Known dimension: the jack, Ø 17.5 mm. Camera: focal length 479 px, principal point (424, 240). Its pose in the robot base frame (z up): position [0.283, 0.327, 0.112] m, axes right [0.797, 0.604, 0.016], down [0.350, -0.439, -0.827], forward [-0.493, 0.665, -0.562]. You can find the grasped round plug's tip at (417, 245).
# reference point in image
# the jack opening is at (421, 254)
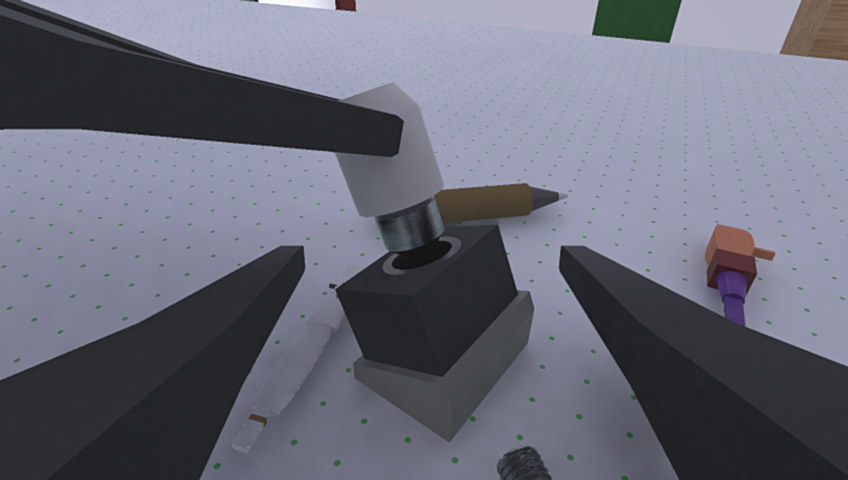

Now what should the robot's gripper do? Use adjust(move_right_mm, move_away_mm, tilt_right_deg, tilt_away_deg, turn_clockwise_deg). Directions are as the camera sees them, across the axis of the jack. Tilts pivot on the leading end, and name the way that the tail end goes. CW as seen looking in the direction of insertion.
adjust(0.2, 0.0, 0, 0, 0)

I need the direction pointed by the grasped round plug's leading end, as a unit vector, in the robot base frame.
[0.40, 0.00, -0.91]

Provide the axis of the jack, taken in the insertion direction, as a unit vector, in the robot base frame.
[0.41, 0.00, -0.91]
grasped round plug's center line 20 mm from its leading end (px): (393, 176)
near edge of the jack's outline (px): (425, 265)
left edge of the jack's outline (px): (391, 265)
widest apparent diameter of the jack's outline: 63 px
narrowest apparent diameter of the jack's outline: 21 px
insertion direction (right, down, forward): [0.31, 0.90, 0.31]
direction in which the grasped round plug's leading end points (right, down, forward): [0.31, 0.90, 0.32]

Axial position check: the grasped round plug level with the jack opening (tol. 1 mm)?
no
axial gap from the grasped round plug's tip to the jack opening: 2.8 mm
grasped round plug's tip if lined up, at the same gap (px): (418, 245)
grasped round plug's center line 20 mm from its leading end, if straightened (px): (393, 176)
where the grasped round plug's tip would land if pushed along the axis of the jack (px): (421, 254)
